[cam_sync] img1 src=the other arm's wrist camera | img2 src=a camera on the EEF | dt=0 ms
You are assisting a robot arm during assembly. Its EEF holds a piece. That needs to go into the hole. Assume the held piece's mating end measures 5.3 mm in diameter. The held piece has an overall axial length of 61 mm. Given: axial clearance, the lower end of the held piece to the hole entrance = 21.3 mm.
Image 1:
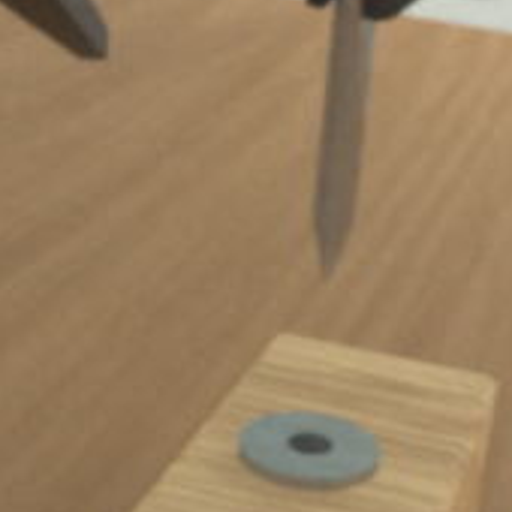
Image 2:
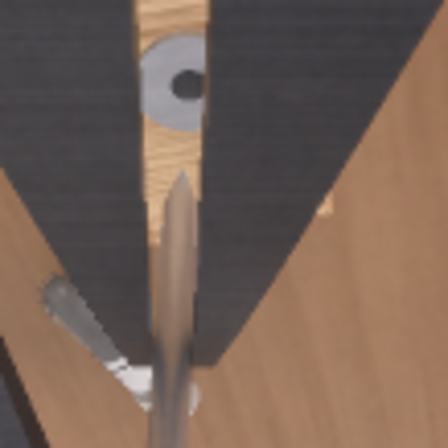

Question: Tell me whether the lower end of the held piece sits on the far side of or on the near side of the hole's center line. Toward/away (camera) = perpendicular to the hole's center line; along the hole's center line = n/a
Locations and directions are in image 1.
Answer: far side

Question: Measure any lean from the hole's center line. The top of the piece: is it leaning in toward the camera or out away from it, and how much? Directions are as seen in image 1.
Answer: Out away from the camera, 2.9 degrees
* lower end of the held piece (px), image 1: (326, 280)
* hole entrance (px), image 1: (310, 443)
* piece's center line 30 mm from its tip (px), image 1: (353, 32)
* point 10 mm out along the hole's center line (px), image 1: (319, 370)
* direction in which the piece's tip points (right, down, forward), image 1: [-0.12, 0.95, 0.29]
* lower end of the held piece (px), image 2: (182, 172)
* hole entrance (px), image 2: (189, 85)
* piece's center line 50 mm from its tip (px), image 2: (168, 429)
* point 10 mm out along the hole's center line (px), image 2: (189, 127)
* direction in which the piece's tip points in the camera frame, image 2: [0.04, -0.82, 0.57]
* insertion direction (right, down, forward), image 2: [0.01, -0.84, 0.54]
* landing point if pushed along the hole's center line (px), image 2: (182, 80)
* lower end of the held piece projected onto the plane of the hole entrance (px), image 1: (306, 438)
